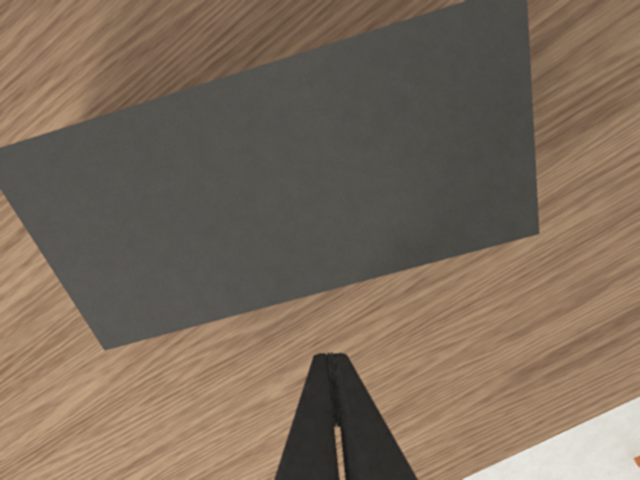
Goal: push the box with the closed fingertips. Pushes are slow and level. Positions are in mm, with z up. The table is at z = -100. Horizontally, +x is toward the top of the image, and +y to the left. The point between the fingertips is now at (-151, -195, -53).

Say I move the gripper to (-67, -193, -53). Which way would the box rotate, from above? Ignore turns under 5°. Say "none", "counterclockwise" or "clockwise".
counterclockwise

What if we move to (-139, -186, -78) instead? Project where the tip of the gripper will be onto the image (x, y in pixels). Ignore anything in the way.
(307, 296)

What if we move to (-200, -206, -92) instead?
(344, 378)

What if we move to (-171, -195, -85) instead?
(325, 344)

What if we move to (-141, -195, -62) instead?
(328, 321)
